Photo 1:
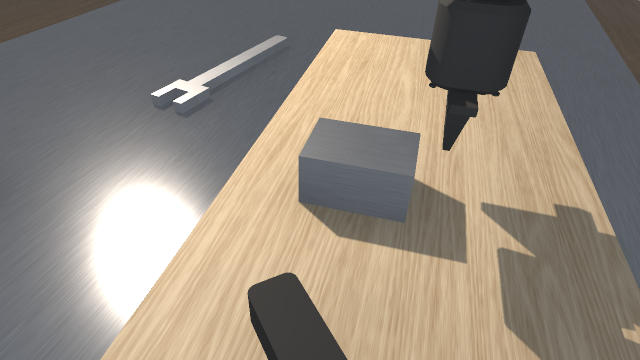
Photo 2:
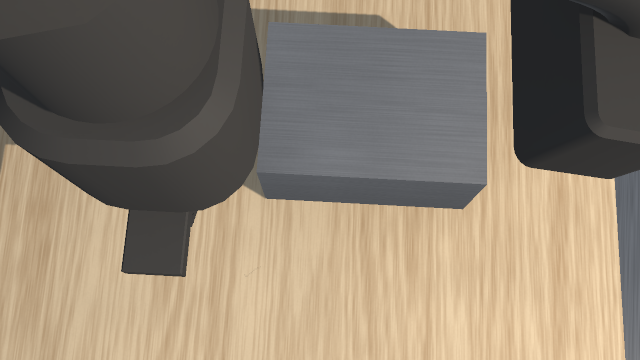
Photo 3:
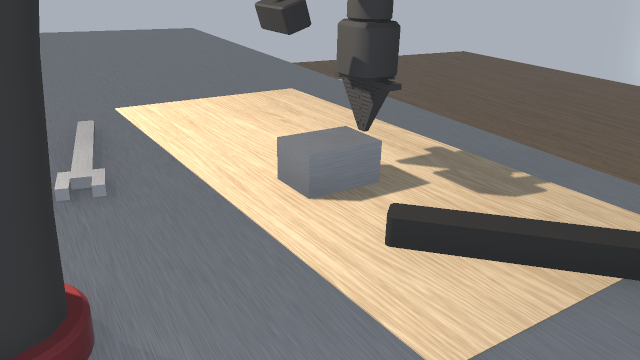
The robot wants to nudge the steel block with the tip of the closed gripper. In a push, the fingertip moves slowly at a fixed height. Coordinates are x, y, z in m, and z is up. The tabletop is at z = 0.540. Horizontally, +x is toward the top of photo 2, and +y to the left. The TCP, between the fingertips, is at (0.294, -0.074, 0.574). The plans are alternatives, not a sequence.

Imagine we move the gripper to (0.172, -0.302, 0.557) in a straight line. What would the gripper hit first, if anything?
The steel block

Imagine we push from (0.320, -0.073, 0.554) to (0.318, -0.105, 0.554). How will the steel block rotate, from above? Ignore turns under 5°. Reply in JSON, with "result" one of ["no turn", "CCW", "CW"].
{"result": "no turn"}

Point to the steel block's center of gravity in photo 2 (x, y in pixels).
(370, 120)
